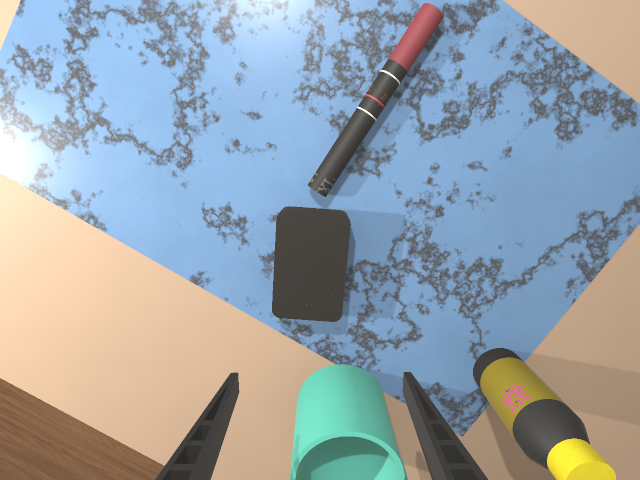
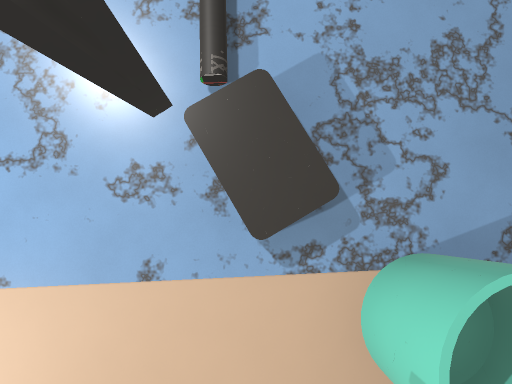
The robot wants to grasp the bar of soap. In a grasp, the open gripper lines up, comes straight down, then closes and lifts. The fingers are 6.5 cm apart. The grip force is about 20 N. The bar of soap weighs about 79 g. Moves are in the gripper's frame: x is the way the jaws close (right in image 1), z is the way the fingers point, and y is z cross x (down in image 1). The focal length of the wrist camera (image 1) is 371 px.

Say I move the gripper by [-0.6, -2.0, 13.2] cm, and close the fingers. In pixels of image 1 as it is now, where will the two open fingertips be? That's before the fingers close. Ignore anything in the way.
[268, 250] and [357, 250]

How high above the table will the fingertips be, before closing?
1.7 cm

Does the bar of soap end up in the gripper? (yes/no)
yes

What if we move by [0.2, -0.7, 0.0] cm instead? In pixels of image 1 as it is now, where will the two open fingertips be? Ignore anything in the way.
[242, 367] and [408, 367]

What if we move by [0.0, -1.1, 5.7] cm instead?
[260, 301] and [381, 301]

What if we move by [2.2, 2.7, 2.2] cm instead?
[297, 406] and [436, 406]

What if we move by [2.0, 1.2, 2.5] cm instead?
[293, 373] and [432, 372]

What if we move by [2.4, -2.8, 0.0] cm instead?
[298, 316] and [469, 316]

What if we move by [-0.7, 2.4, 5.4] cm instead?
[249, 363] and [367, 363]

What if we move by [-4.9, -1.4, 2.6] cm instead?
[142, 322] and [285, 321]
